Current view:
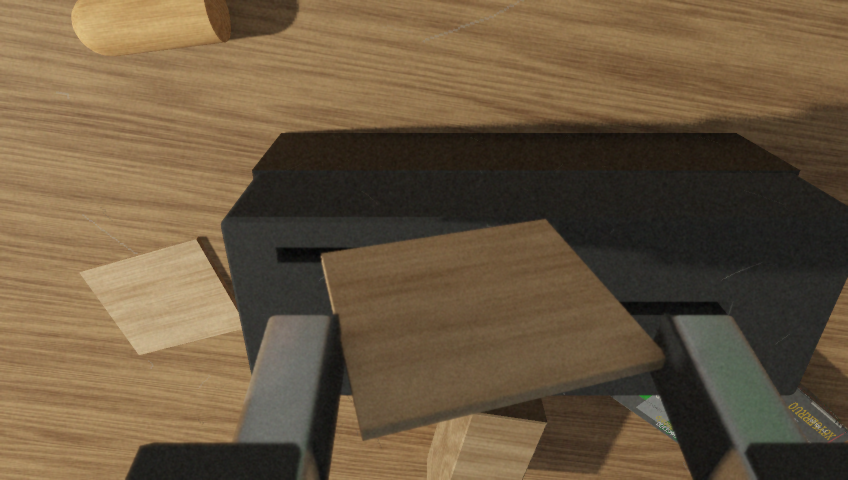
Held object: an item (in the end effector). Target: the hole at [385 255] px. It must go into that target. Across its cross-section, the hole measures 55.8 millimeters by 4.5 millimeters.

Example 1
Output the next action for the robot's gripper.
Swing the item's rear end 17° to the left and 6° nearer to the camera, pivoting on its leading end. Move the item 12.9 mm to the left and 11.1 mm further from the camera. Then guide it straight in.
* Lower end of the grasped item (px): (438, 239)
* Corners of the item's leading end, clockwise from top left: (321, 253), (545, 218), (543, 227), (322, 263)
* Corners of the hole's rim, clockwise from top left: (276, 247), (493, 247), (492, 262), (278, 262)
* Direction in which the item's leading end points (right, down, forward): [-0.28, -0.55, 0.78]
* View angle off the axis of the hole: 31°
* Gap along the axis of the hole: 10.7 mm
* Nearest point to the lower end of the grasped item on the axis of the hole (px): (382, 277)
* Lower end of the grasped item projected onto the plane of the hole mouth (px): (437, 219)
